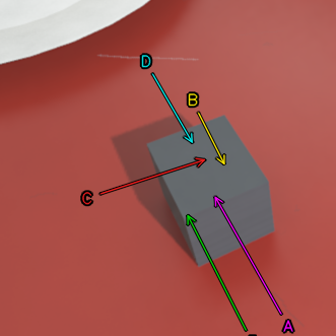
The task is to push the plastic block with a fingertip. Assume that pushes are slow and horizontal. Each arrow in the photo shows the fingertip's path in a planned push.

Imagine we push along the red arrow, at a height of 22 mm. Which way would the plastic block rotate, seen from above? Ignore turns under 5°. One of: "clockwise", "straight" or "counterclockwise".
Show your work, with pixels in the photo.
The push goes from (100, 193) to (204, 159).
In the photo, it goes mostly right.
The center of mass is at (211, 188). Projected to the push's height, it's at (209, 178).
The push's line passes above the center of mass.
Pushing right, above the center of mass, turns it clockwise.
Answer: clockwise
